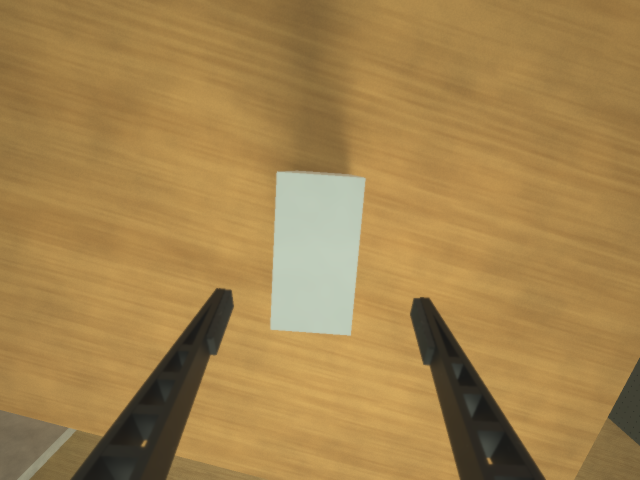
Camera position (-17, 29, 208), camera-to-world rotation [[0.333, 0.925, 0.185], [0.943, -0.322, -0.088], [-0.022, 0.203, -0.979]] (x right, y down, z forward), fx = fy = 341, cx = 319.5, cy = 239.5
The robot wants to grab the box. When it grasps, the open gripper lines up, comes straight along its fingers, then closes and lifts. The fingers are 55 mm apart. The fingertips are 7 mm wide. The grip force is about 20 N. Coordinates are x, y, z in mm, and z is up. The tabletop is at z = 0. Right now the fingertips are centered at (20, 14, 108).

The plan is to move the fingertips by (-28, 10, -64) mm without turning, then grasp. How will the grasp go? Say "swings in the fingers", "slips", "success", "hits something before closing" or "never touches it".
success

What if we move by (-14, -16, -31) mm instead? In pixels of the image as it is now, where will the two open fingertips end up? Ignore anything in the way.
(202, 249) and (341, 255)

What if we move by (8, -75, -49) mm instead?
(121, 323) and (236, 328)

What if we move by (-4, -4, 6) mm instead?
(210, 295) and (400, 304)
